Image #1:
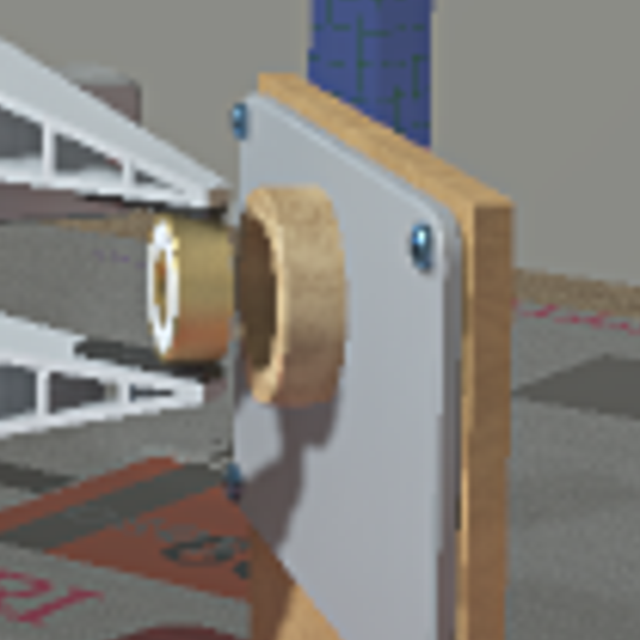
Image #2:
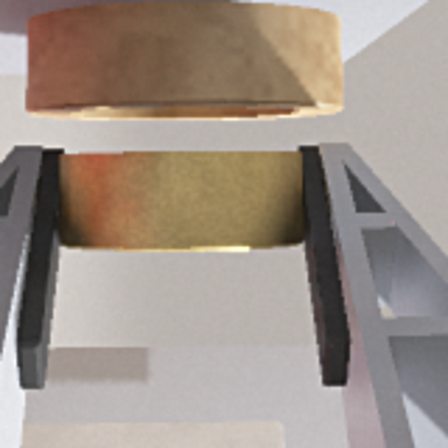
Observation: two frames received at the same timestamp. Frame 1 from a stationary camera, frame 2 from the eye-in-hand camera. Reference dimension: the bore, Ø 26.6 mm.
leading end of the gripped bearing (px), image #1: [216, 285]
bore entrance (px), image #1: [258, 295]
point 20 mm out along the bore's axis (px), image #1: [141, 299]
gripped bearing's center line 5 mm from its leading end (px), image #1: [187, 286]
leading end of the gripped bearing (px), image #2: [181, 153]
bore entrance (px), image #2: [184, 113]
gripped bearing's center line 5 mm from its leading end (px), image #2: [181, 201]
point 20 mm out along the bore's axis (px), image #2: [186, 290]
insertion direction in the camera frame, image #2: [-0.01, -0.99, 0.15]
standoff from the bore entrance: 0.0049 m
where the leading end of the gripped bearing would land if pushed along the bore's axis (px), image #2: [180, 108]
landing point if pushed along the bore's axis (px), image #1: [244, 285]
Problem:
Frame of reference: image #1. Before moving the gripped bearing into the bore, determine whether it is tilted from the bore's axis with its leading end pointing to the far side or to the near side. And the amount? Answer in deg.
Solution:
0°
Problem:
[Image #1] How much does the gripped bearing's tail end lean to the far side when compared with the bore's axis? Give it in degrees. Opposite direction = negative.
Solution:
0
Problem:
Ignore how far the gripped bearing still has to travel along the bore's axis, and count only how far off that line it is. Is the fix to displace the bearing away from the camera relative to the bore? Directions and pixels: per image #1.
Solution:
No
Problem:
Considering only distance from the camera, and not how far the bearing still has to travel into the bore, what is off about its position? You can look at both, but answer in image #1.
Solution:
It is too far from the camera
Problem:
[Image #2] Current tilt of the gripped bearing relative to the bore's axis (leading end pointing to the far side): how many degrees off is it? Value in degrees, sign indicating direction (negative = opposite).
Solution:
0
